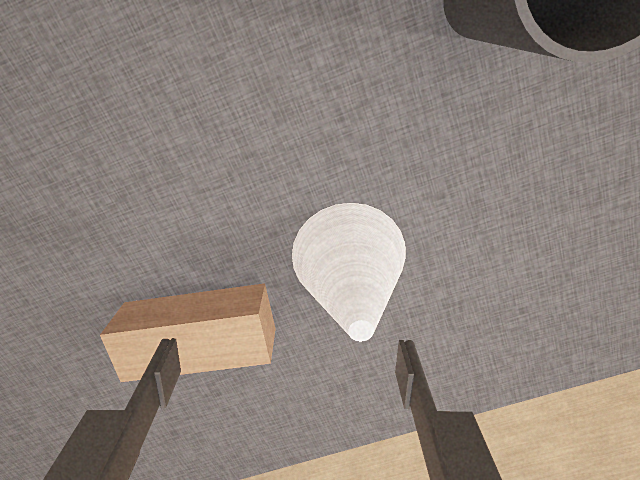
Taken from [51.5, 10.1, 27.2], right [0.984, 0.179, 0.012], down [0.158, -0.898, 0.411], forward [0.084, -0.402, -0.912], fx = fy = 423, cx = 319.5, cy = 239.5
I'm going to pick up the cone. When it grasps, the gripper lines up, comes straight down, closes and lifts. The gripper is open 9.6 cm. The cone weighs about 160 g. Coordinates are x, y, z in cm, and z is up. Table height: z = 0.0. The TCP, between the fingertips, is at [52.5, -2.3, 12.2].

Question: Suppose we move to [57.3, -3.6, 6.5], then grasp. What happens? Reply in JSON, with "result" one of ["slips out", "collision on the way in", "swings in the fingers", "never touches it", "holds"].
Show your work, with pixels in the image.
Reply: Open fingertips: [289, 318] and [452, 319]
Their height above the table: 6.5 cm
Way in: clear.
The fingers overlap it by 2.3 cm from their tips.
Width at the pads: 3.0 cm
Once gripped, the pads press on it about 20° from head-on.
Weight: about 160 g
Center of mass: [351, 274], 0.7 cm horizontally from the middle of where it's gripped
The pads can hold that.
Answer: {"result": "holds"}

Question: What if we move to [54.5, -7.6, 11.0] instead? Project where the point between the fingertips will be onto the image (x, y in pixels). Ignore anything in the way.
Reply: [312, 424]

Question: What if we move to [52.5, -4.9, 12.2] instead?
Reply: [280, 399]

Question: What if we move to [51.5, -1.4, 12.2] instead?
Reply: [267, 335]

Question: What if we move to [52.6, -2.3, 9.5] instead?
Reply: [292, 319]

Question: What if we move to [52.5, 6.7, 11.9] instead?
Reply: [325, 154]

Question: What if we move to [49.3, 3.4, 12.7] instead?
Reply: [226, 230]

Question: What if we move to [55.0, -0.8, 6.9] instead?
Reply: [342, 275]

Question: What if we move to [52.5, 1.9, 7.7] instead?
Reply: [305, 230]
